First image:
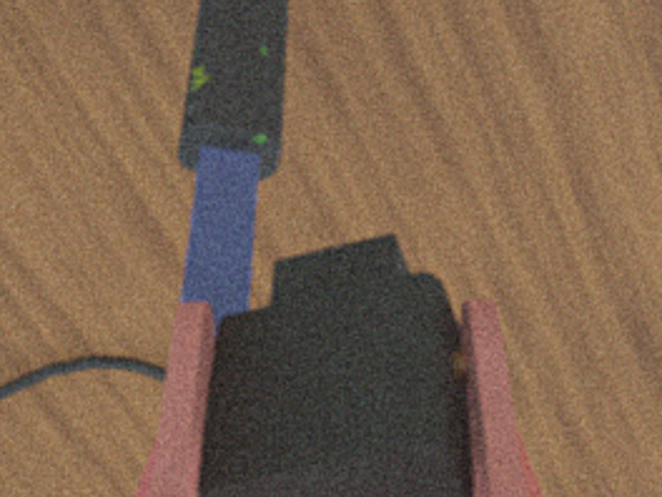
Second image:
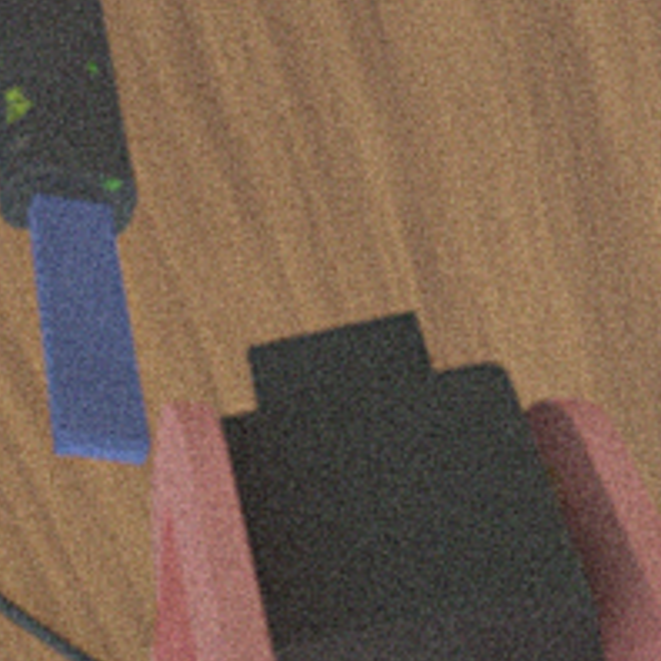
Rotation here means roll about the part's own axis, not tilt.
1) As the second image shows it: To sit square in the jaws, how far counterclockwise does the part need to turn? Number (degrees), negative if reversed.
-18
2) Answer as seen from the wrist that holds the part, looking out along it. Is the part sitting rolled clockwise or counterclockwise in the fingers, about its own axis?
Counterclockwise
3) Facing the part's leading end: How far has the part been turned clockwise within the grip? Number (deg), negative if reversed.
+18
